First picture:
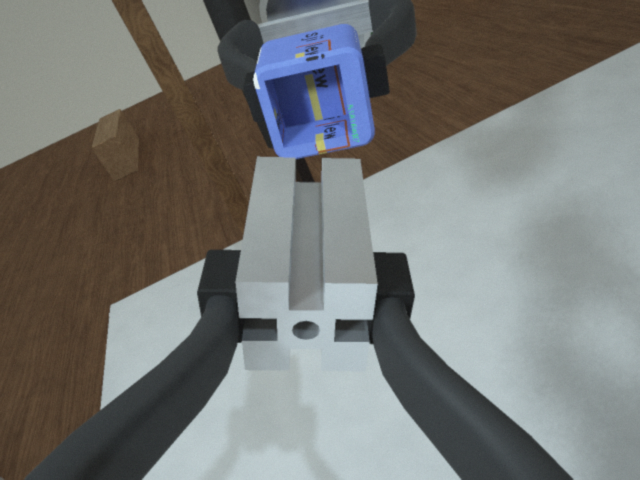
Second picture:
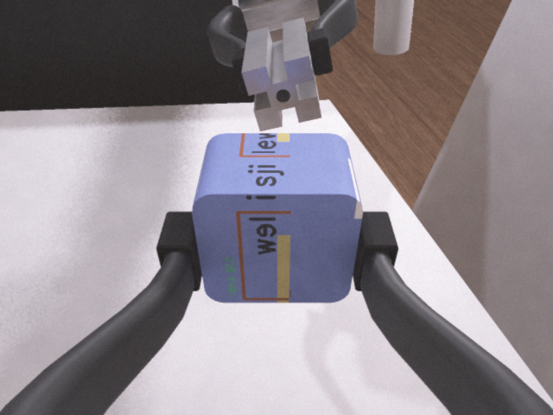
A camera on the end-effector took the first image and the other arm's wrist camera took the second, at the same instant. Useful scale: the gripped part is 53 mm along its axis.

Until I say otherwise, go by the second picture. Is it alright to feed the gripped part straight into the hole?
No. Turn the gripped part 14 deg counterclockwise, as seen from its back end. Then guide it straight in.
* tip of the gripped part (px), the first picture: (308, 200)
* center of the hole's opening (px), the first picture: (310, 108)
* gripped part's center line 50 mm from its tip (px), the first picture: (306, 320)
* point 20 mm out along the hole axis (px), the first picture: (309, 130)
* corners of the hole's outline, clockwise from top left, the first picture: (264, 80), (339, 64), (352, 133), (283, 147)
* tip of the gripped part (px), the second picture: (283, 96)
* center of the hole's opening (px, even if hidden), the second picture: (284, 184)
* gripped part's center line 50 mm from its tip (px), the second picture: (282, 54)
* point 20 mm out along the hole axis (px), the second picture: (283, 152)
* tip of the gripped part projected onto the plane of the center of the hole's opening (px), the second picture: (285, 184)
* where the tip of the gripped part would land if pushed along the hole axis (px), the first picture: (309, 108)

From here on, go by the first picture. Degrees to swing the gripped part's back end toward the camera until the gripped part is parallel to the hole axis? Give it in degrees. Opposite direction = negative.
0

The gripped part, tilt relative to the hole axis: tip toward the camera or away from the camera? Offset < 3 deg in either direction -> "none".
none
